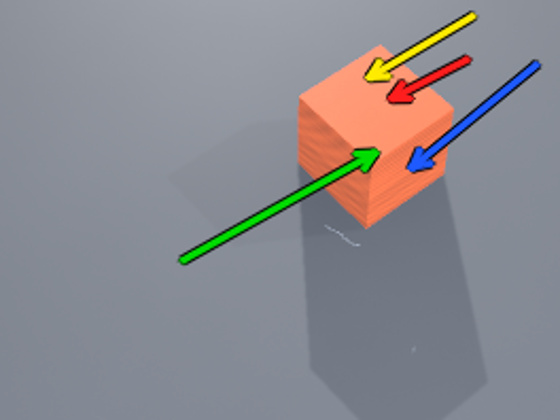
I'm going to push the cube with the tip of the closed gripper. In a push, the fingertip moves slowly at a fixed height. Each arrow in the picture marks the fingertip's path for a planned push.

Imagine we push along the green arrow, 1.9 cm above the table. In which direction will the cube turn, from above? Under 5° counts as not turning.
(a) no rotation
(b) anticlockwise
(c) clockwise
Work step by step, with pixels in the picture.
The push goes from [182, 260] to [374, 153].
In the picture, it goes mostly right.
The center of mass is at [373, 136]. Projected to the push's height, it's at [374, 119].
The push's line passes below the center of mass.
Pushing right, below the center of mass, turns it counterclockwise.
Answer: b
